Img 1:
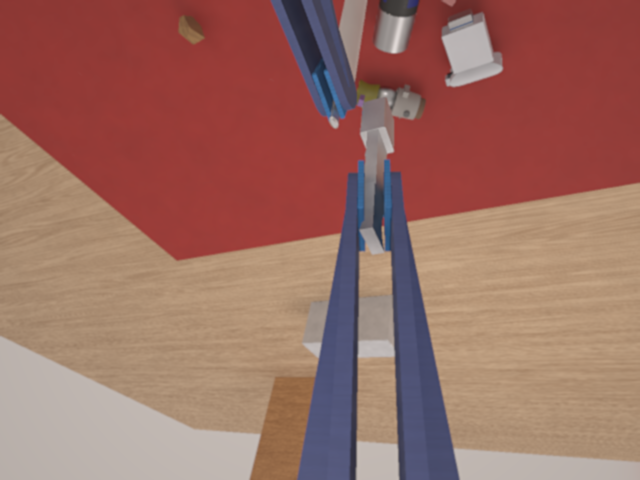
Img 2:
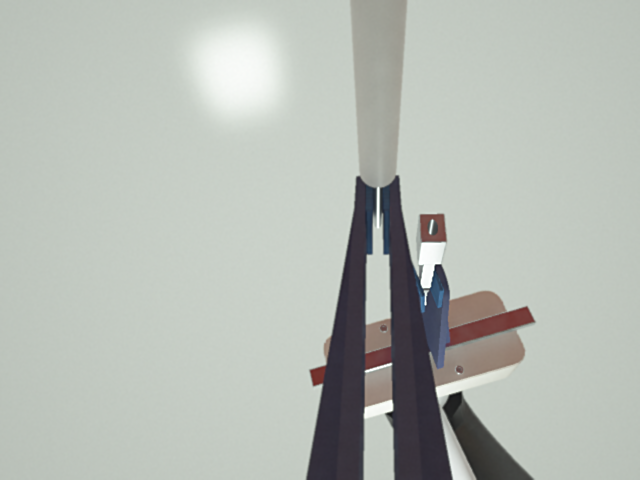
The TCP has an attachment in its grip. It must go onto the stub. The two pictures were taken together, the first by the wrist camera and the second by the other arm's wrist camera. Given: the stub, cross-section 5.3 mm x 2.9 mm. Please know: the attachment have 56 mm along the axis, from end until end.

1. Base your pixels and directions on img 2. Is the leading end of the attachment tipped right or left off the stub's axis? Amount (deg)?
left, 1 degree
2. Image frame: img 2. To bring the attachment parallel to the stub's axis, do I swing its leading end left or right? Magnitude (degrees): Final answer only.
right, 1 degree
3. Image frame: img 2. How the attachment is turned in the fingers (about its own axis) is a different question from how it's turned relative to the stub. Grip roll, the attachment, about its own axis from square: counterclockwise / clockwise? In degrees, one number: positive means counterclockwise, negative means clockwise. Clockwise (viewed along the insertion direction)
16
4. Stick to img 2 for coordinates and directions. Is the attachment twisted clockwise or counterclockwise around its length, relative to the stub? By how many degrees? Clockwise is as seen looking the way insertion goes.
counterclockwise, 1 degree
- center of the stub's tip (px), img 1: [333, 123]
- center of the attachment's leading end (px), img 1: [378, 111]
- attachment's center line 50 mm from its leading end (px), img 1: [373, 223]
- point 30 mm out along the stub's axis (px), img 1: [322, 182]
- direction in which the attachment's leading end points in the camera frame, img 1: [0.10, -0.79, 0.61]
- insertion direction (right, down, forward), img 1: [0.13, -0.78, 0.61]
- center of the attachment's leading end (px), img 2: [432, 227]
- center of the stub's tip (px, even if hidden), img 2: [377, 222]
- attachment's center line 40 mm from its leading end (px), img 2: [423, 277]
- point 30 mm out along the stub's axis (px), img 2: [377, 262]
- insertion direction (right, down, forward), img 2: [-0.10, -0.48, -0.87]
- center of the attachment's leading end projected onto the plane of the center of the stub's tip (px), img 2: [433, 225]
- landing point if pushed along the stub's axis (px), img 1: [378, 109]
